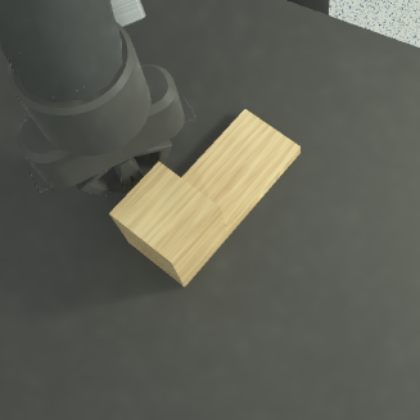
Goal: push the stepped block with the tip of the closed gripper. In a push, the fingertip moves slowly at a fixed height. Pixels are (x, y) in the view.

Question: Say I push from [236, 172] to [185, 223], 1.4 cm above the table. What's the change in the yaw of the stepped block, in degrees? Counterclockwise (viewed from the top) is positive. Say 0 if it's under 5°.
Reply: 0
